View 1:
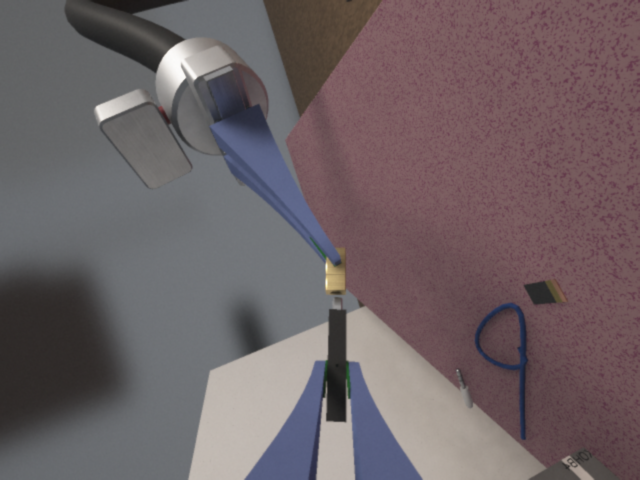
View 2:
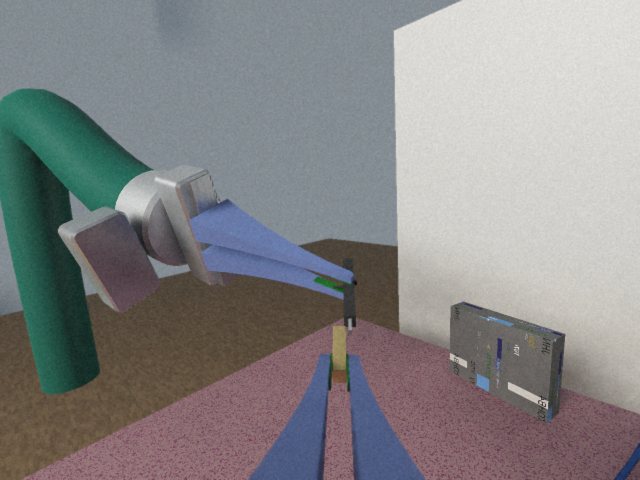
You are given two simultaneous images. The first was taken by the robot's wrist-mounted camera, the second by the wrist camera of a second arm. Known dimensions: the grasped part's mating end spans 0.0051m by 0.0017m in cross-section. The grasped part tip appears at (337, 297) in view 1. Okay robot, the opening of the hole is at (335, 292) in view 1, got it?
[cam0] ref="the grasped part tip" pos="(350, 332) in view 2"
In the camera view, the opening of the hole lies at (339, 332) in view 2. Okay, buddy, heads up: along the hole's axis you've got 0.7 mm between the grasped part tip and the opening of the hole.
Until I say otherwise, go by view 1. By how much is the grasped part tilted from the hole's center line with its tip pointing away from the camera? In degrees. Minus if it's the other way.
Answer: 0
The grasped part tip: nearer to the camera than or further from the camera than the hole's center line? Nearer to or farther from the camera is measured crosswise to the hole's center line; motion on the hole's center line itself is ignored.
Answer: further
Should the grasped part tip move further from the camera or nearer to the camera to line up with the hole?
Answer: nearer
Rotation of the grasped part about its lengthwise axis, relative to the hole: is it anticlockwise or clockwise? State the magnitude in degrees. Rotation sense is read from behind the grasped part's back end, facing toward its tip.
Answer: clockwise, 3°
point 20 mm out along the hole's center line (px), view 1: (335, 333)
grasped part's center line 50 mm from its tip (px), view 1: (336, 408)
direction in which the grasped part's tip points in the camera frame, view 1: [0.04, -0.86, 0.51]
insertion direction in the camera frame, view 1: [0.04, -0.86, 0.51]
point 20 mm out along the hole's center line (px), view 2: (339, 303)
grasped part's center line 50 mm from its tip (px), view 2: (348, 268)
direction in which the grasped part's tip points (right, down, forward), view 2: [-0.05, 0.58, -0.82]
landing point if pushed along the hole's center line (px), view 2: (350, 333)
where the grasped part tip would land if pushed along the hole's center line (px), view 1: (337, 296)
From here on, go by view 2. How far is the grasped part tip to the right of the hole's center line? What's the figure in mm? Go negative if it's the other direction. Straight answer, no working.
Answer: 5.4
